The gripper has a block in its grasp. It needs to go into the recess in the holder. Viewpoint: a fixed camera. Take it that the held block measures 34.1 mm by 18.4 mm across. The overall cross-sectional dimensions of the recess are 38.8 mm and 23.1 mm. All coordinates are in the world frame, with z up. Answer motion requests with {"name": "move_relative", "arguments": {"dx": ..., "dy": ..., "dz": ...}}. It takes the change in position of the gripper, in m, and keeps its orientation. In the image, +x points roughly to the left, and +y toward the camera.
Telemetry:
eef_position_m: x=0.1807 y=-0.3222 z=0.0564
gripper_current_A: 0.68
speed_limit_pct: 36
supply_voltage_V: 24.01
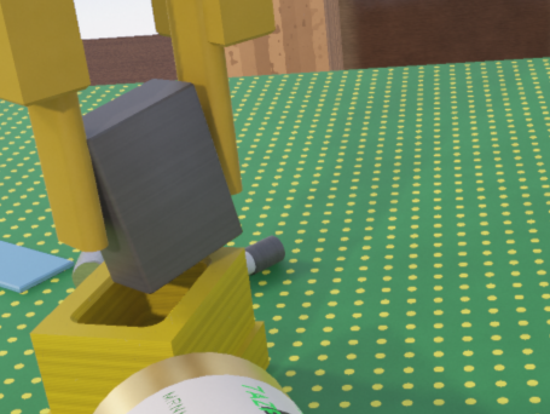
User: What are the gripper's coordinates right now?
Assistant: x=0.1807 y=-0.3222 z=0.0564
